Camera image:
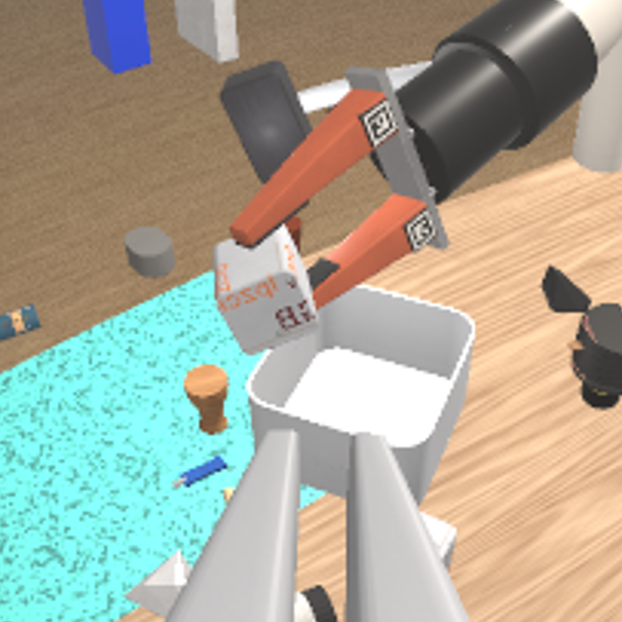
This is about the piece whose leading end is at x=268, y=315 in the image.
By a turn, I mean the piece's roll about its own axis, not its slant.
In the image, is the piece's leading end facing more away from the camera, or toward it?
toward
